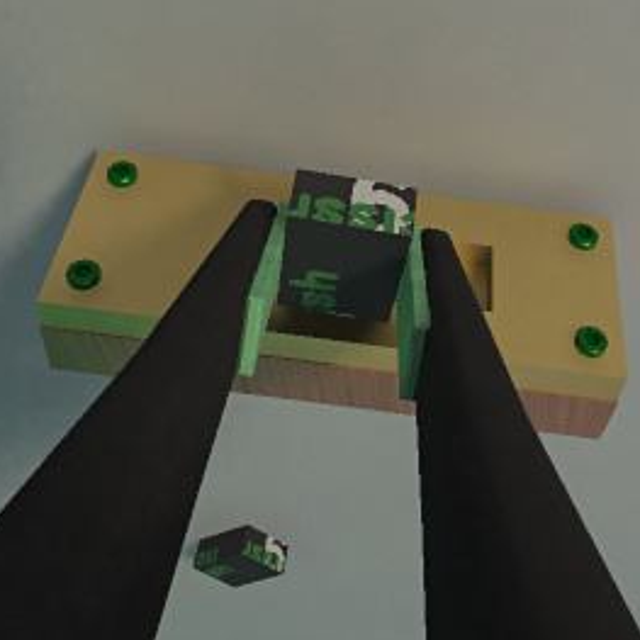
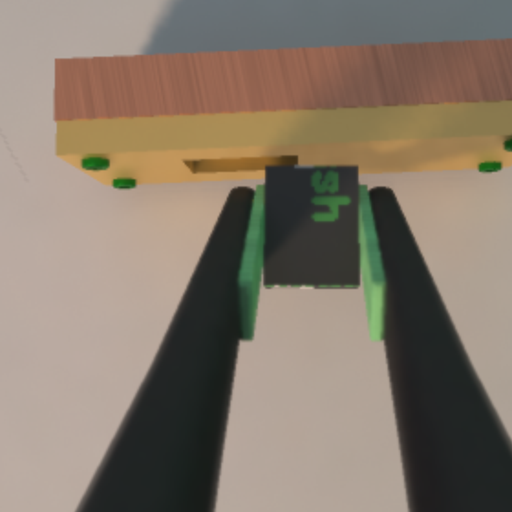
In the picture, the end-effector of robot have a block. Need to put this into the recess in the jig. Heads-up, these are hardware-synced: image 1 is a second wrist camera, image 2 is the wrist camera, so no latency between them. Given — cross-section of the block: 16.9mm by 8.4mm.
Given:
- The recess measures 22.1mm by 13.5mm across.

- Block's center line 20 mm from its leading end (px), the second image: [311, 278]
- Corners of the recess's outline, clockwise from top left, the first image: [361, 228], [493, 246], [492, 312], [352, 293]
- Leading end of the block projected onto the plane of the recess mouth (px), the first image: [334, 305]
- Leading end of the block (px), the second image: [311, 170]

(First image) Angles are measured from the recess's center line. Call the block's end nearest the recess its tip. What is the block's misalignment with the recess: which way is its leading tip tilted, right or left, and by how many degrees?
Left, 3 degrees

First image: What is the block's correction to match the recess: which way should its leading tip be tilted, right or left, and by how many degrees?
Right, 3 degrees
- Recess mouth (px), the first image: [425, 269]

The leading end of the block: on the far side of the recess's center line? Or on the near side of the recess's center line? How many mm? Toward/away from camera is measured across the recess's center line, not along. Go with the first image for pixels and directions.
Near side, 10.0 mm

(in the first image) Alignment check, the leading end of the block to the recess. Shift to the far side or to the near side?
Far side
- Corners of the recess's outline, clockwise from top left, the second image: [181, 160], [297, 155], [298, 168], [193, 173]
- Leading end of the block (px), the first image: [336, 291]
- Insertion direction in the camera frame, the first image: [-0.11, 0.68, 0.72]
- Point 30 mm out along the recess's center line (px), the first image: [454, 136]
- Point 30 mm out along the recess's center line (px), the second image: [247, 317]
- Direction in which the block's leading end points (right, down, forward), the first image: [-0.15, 0.65, 0.75]

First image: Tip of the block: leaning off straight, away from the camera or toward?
Away

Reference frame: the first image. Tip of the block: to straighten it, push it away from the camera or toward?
Toward
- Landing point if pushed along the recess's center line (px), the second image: [310, 151]
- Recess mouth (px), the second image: [243, 164]
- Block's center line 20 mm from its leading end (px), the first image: [352, 208]

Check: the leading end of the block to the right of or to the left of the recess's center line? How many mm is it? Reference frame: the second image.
Right, 13.2 mm
